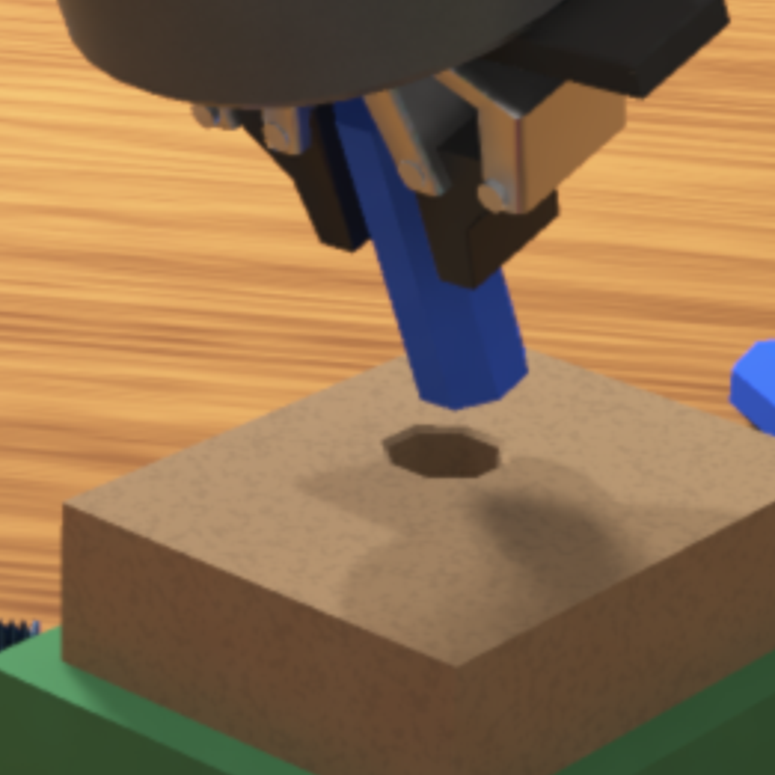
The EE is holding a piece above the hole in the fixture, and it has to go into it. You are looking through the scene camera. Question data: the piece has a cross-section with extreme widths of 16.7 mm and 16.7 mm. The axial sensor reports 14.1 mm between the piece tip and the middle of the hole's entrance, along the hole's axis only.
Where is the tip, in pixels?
(472, 373)
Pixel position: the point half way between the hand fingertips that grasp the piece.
(439, 228)
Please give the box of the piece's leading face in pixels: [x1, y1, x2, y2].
[417, 338, 528, 409]
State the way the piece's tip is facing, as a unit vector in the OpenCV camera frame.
[0.23, 0.78, 0.58]
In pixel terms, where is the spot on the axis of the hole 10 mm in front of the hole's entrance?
(448, 390)
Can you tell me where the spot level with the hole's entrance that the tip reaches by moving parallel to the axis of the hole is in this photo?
(468, 459)
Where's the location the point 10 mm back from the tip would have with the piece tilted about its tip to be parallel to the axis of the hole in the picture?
(475, 312)
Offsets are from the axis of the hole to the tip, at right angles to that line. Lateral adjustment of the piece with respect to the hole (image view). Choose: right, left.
Left
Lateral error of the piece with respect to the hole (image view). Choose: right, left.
Right
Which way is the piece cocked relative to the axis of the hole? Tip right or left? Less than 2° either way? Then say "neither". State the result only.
Right
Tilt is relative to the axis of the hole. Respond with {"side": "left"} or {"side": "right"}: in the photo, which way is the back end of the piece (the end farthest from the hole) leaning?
{"side": "left"}
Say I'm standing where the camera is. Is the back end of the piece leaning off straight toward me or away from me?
Toward
